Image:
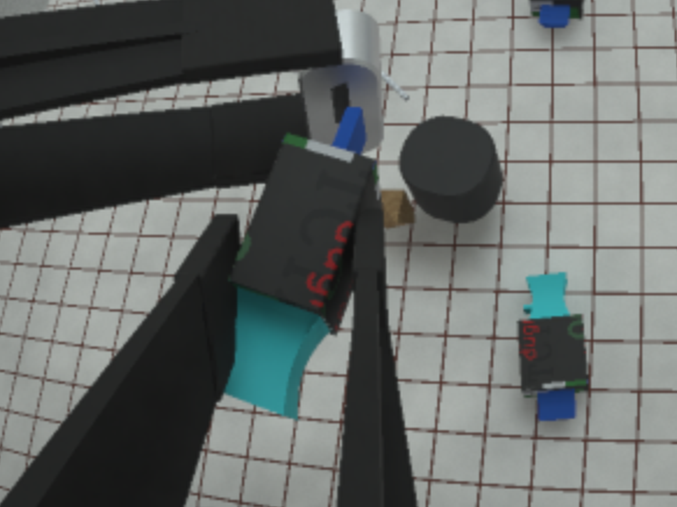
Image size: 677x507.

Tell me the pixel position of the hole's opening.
[341, 105]
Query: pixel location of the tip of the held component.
[357, 121]
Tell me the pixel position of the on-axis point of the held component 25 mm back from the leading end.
[317, 225]
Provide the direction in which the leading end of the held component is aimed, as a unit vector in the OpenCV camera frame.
[0.32, -0.89, 0.32]
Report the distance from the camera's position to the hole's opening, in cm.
17.6 cm
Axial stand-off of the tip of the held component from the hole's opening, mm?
7.8 mm
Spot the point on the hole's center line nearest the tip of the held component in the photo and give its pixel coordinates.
[341, 133]
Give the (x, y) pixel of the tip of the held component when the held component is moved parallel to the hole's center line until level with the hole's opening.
[356, 93]
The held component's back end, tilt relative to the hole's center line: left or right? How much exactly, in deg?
20° left
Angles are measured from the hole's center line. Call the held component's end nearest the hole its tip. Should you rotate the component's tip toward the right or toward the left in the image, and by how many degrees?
Toward the left, 20°
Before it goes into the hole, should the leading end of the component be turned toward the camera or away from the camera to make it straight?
away
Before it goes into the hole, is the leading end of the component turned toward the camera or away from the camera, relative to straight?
toward
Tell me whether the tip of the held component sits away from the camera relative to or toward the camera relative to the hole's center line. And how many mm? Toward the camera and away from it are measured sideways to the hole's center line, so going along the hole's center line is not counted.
4.3 mm toward
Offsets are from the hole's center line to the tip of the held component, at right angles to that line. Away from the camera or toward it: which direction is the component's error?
Toward the camera.
